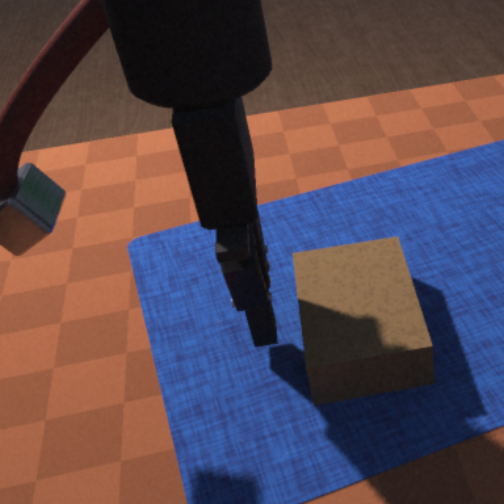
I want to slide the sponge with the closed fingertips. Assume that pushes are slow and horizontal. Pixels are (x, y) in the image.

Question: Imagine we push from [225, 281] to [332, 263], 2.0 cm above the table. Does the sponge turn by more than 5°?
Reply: Yes
